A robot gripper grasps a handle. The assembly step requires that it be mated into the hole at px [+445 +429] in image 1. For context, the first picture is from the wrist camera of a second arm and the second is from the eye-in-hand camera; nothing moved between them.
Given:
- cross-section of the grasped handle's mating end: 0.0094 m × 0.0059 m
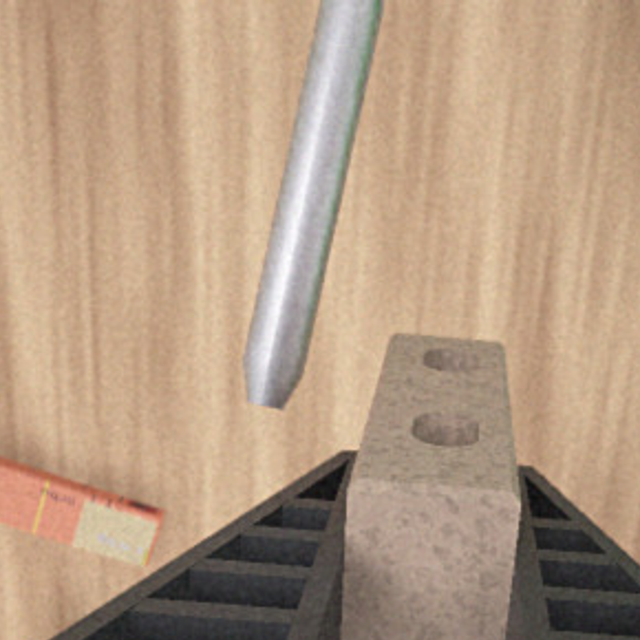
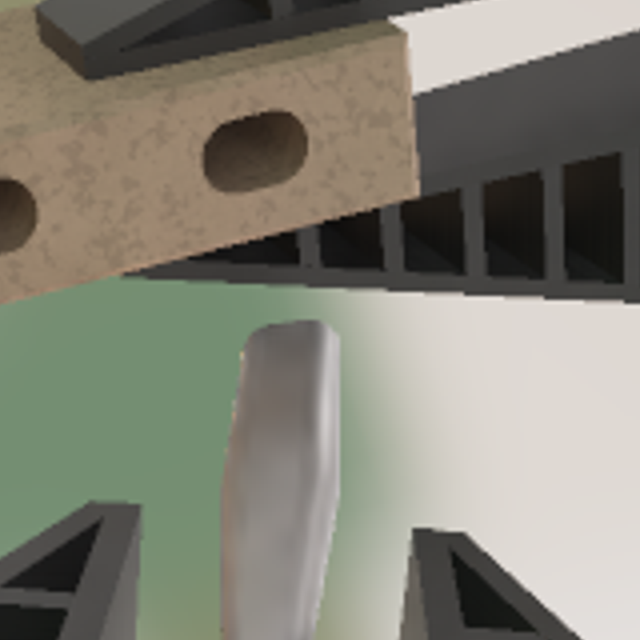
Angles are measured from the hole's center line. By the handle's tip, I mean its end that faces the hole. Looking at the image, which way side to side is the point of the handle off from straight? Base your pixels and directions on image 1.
Left
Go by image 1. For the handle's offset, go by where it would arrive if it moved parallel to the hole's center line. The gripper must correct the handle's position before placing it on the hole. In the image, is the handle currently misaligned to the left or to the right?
To the left
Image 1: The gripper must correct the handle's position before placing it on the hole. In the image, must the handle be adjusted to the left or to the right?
To the right
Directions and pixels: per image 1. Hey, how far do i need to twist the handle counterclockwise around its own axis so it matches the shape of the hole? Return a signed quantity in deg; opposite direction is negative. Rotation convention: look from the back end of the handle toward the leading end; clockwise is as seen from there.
-1
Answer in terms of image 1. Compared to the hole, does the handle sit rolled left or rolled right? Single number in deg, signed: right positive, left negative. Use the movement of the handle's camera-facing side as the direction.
+1
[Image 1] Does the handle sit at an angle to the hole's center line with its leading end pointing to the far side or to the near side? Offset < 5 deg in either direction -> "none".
near side
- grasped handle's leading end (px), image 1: [265, 406]
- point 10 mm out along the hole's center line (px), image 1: [453, 334]
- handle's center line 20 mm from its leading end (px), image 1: [307, 212]
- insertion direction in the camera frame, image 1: [-0.09, 0.90, 0.43]
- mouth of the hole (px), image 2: [255, 152]
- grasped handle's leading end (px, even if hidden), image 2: [292, 339]
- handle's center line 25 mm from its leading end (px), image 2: [285, 424]
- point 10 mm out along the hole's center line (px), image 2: [294, 184]
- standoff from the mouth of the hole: 1.2 mm
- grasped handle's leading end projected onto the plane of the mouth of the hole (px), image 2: [288, 335]
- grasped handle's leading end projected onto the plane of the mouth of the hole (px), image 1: [264, 416]
